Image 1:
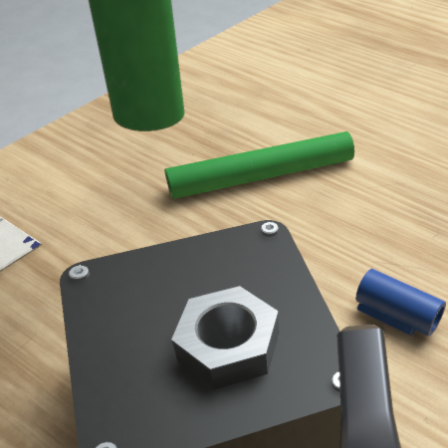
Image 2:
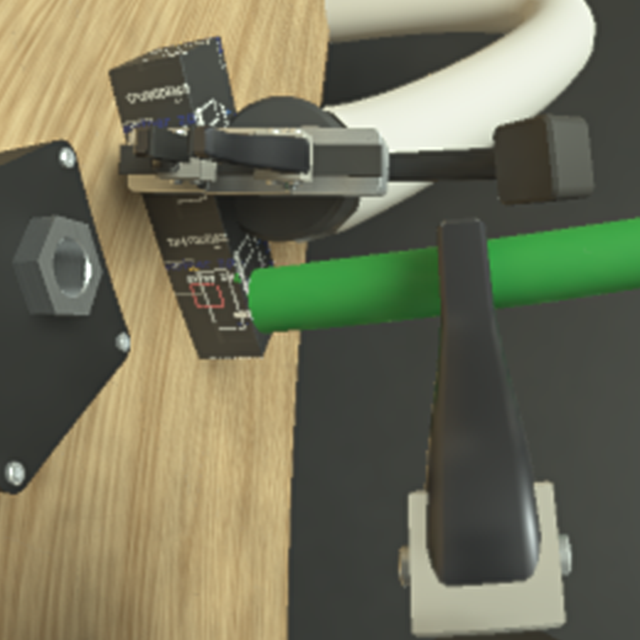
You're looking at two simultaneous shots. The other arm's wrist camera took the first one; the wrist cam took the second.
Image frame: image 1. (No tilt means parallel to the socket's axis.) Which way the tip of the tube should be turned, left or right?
It should be turned to the right.
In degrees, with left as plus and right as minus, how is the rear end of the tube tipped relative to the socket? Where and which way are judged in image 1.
-3°
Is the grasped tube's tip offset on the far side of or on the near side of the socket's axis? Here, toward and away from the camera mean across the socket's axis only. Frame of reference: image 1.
Far side
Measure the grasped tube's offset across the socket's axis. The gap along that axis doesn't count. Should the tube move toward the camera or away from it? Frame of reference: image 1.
toward
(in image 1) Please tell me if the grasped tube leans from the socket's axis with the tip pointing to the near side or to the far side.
Near side
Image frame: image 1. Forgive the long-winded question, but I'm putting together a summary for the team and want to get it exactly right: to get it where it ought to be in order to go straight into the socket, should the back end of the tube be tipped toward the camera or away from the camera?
Toward
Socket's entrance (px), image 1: (225, 325)
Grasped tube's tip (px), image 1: (149, 113)
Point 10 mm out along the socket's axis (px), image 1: (221, 297)
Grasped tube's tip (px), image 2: (261, 301)
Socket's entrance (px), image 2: (72, 266)
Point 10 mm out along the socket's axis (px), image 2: (104, 264)
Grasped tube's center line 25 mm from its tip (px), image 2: (383, 288)
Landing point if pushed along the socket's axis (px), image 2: (58, 311)
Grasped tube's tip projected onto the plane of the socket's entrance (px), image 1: (189, 301)
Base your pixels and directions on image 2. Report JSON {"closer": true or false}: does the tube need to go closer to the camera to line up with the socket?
{"closer": false}
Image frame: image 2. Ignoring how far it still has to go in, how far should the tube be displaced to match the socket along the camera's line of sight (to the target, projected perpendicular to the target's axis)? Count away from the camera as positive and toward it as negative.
+6.9 mm
